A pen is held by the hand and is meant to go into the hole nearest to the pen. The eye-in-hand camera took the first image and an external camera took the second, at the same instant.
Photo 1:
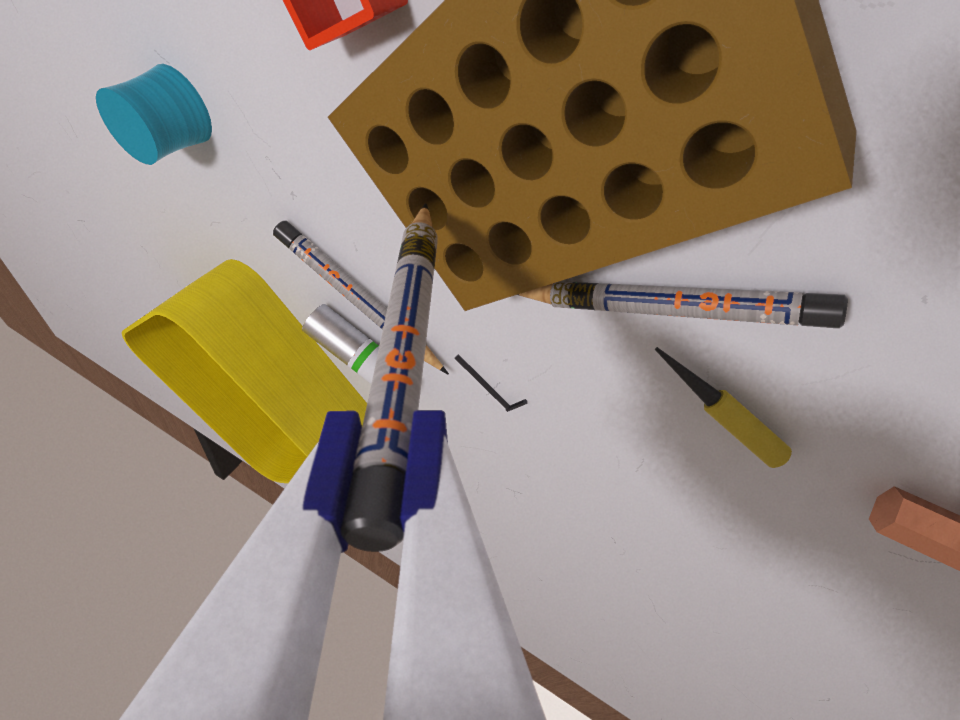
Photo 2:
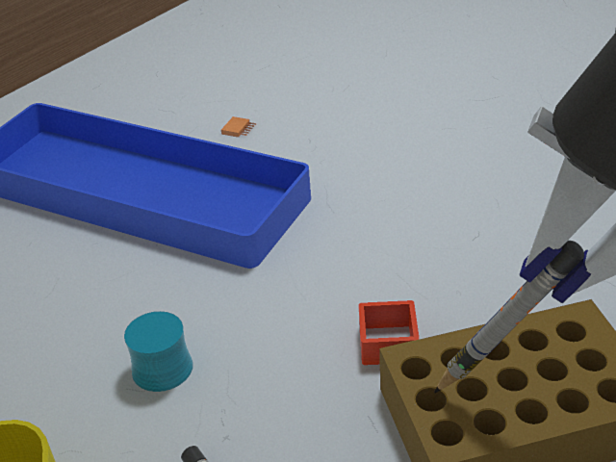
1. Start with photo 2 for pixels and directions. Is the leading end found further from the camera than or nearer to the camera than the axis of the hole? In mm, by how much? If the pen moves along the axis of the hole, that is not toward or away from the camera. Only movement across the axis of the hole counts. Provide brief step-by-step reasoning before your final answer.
Photo 2: leading end at (434, 392), hole at (431, 398)
Photo 1: leading end at (425, 204), hole at (426, 210)
Let g be the gap along the axis, d the offset away from photo 2's camera, and s the offset to the right in photo 2
s ≈ 1.9 mm
In photo 2 it looks 3.4 mm out along the axis: 0.66 g + 0.76 d = 3.4
In photo 1 it looks -0.9 mm out along the axis: 0.71 g - 0.36 d - 0.61 s = -0.9
Solving: g = 1.8 mm, d = 2.9 mm
=> 2.9 mm further
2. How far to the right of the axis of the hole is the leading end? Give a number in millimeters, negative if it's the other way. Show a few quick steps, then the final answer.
Leading end at (434, 392), hole at (431, 398)
Gap along the axis ≈ 1.8 mm
Pushed straight in, it lands at (434, 394)
Its miss has a component of 3.6 px to the right
Scale that way ≈ 1.96 px/mm
Offset = 3.6 / 1.96 = 1.8 mm
=> 1.8
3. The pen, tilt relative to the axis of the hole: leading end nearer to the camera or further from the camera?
Further
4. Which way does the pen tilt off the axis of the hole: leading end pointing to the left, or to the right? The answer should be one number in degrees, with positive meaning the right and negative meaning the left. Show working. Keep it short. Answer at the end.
Leading end at (434, 392)
50 mm back along its center line: (486, 338)
If it were straight, that would be at (437, 322)
The difference has a component of 50.0 px to the right
At about 2.12 px/mm, that's 50.0 / 2.12 = 23.6 mm
Its rear end leans asin(23.6 / 50) = 28° that way, so its leading end points to the left
=> -28
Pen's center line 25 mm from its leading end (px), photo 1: (419, 243)
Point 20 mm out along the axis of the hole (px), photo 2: (431, 372)
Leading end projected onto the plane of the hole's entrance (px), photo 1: (428, 202)
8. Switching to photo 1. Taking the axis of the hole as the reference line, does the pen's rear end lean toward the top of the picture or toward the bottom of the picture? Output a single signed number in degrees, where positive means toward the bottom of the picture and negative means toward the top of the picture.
17
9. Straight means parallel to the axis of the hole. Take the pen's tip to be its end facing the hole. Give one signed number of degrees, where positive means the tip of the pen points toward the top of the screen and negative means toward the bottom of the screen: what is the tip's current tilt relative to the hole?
17
